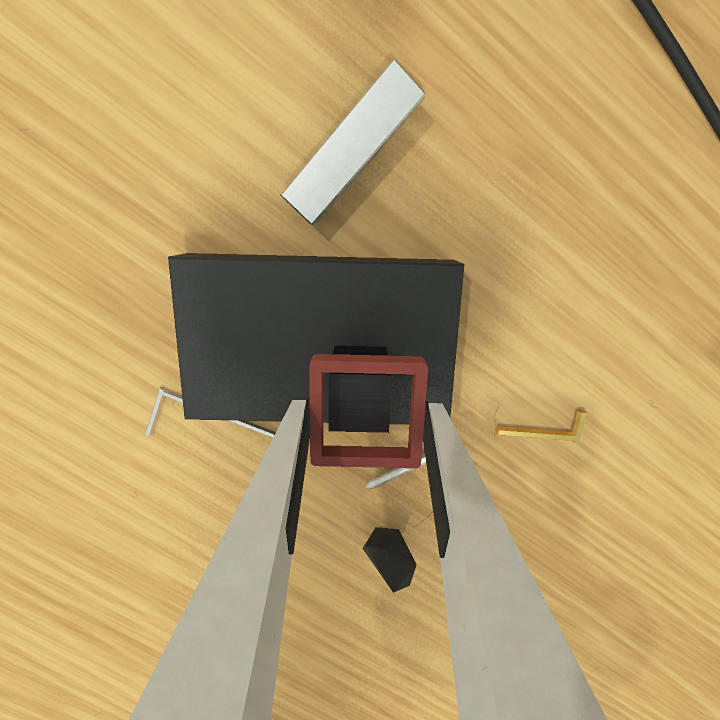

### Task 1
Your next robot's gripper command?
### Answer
It's lined up and straight, so slide it straight on.
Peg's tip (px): [359, 403]
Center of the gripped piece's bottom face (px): [366, 407]
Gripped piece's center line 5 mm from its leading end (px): [367, 414]
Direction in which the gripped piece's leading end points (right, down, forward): [0.00, -0.30, 0.95]
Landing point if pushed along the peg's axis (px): [366, 400]
